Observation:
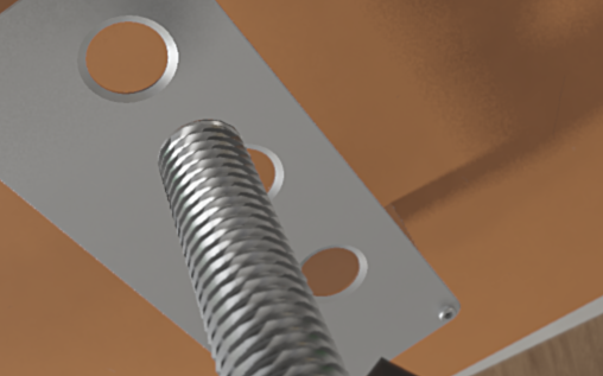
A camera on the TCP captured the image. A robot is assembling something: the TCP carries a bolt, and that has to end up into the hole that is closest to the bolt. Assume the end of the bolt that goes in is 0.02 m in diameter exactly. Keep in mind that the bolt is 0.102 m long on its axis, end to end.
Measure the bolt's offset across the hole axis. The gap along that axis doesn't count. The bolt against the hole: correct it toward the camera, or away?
toward the camera

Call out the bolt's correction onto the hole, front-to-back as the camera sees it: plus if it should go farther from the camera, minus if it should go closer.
-8.5 mm

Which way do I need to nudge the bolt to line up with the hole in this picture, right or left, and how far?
Left, 11.3 mm

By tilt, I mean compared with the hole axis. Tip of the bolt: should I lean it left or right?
Right.

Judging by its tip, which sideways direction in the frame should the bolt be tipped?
Right

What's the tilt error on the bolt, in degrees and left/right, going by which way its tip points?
3° left

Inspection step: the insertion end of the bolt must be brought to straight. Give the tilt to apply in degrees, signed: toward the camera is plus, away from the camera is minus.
-2°
